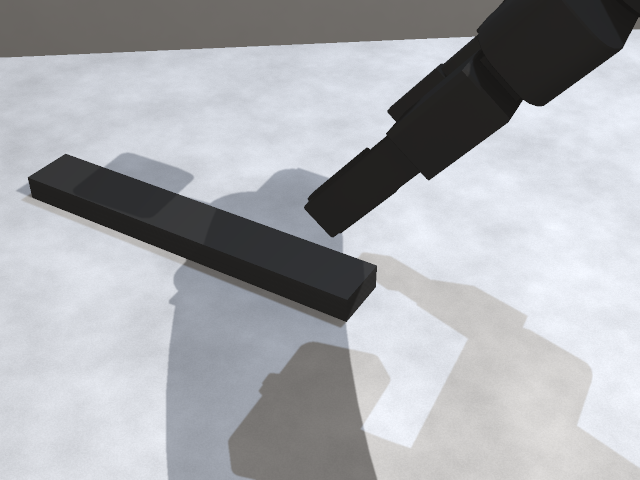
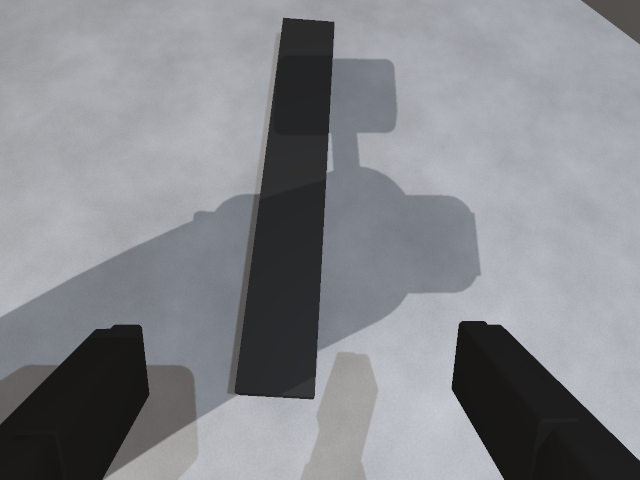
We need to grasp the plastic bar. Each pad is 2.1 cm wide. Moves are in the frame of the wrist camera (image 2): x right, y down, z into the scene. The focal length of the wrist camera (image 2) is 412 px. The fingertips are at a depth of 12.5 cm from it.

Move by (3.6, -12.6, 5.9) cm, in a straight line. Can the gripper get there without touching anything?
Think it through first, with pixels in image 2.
Path of the gripper's tip: (303, 358) to (388, 38)
Height above the table: 8.8 cm to 8.8 cm
Nothing is in the way.
Answer: Yes

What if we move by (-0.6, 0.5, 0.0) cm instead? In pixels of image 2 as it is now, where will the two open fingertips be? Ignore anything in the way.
(126, 378) and (435, 373)

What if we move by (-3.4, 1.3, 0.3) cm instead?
(38, 401) and (343, 395)

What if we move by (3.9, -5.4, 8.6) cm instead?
(294, 203) and (474, 204)

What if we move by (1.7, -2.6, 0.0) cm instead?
(202, 272) and (508, 271)
